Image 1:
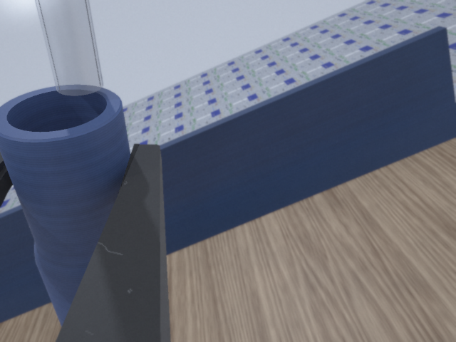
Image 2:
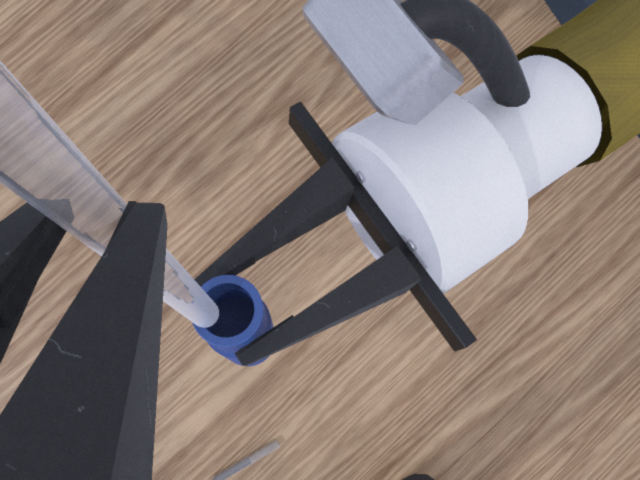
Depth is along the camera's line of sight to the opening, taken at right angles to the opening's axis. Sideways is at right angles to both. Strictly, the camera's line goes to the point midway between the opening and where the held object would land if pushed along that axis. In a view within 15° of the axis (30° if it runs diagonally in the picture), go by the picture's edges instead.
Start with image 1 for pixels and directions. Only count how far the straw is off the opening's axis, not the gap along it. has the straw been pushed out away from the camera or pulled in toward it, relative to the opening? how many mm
pushed out away from the camera, 5.3 mm

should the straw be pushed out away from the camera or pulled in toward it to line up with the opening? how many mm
pulled in toward the camera, 5.3 mm

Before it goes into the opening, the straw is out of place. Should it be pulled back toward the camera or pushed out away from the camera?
Pulled back

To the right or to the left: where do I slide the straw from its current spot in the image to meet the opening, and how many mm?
To the left, 5.3 mm

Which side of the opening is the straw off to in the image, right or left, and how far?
Right, 5.3 mm
